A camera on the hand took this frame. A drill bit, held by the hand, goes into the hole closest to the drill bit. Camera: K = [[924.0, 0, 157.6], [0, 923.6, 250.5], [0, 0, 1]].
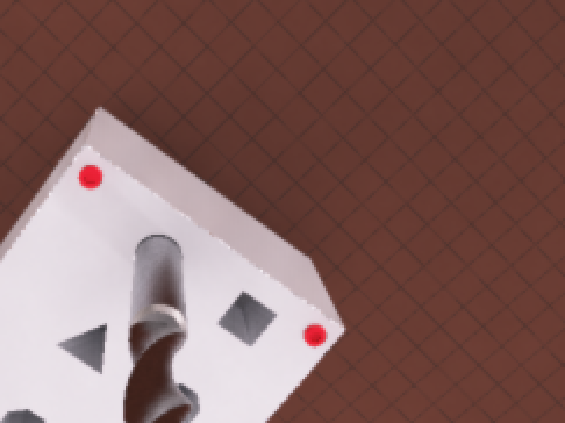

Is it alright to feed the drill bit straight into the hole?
Yes. It's lined up and straight, so push it straight in.
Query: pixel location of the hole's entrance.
[158, 257]
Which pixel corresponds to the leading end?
[158, 258]
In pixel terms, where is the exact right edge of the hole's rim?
[182, 257]
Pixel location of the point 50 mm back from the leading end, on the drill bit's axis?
[158, 341]
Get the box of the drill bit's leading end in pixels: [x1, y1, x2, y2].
[139, 240, 177, 276]
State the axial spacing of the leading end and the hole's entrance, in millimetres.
0.9 mm
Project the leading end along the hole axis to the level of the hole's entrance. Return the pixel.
[158, 257]
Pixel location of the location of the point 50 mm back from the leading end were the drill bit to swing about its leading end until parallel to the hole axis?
[158, 341]
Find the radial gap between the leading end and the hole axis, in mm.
0.0 mm
